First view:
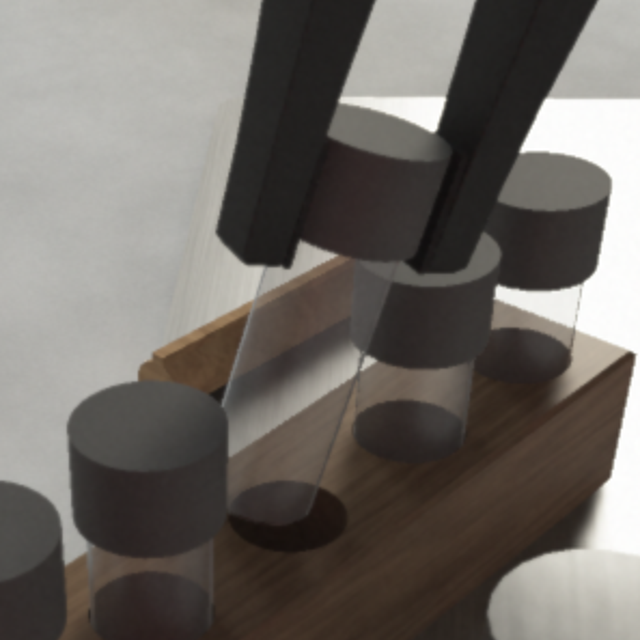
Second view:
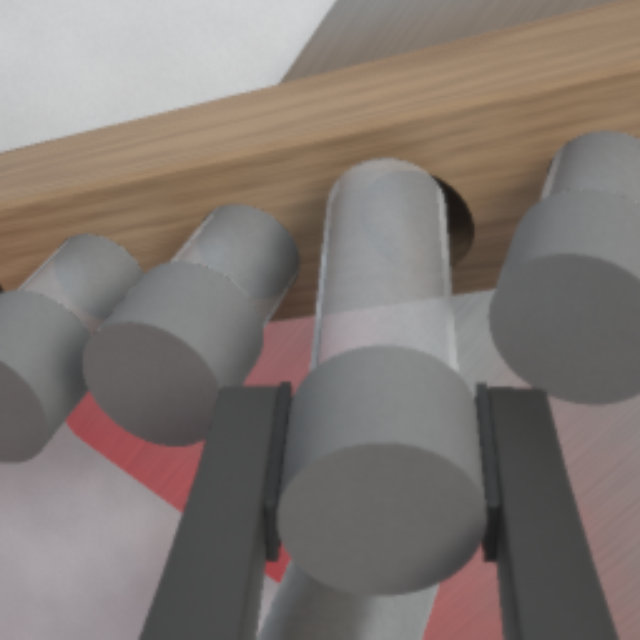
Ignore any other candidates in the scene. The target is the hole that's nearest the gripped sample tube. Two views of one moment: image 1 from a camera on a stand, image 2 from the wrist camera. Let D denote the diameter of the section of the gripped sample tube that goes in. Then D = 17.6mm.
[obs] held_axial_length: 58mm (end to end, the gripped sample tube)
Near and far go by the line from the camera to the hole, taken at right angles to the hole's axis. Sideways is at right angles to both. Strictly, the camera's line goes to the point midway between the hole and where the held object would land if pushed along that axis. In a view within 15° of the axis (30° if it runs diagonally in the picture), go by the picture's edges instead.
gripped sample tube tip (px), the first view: (253, 497)
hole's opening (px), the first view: (287, 515)
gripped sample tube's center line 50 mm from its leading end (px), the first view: (356, 188)
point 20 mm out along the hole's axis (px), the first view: (293, 406)
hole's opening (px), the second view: (416, 222)
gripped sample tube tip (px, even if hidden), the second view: (386, 206)
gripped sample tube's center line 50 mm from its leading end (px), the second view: (382, 460)
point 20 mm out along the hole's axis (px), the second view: (376, 301)
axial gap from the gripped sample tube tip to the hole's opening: 2.4 mm
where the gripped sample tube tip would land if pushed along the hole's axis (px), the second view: (390, 197)
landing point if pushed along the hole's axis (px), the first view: (252, 509)
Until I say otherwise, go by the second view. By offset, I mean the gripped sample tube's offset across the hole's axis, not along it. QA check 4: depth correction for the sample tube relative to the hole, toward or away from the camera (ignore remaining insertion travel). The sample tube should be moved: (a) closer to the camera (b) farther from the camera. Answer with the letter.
b
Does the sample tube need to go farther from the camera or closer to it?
Farther from the camera, by 1.8 mm.
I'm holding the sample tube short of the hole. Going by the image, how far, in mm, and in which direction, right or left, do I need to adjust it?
5.1 mm, right
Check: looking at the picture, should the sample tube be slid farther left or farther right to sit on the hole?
Farther right
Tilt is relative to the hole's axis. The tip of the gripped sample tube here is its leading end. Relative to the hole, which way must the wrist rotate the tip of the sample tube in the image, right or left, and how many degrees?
Right, 15 degrees
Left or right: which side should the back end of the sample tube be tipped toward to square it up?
Left
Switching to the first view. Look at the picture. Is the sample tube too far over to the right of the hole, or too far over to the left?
left
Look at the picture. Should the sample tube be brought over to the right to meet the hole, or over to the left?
right
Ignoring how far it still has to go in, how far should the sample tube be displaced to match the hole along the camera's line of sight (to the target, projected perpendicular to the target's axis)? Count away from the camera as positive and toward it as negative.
-1.2 mm
